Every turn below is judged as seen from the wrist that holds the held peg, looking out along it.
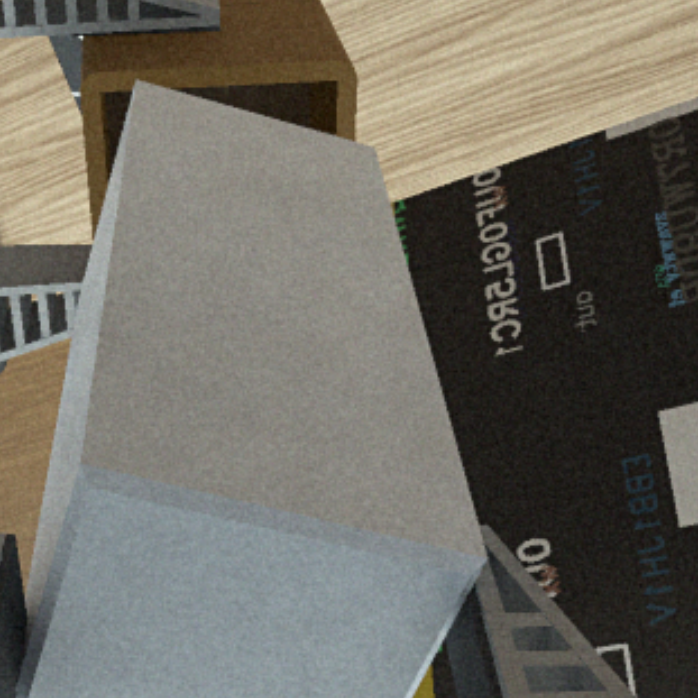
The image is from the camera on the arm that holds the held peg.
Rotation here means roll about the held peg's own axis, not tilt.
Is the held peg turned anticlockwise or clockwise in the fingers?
clockwise

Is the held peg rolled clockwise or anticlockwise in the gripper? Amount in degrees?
18 deg clockwise
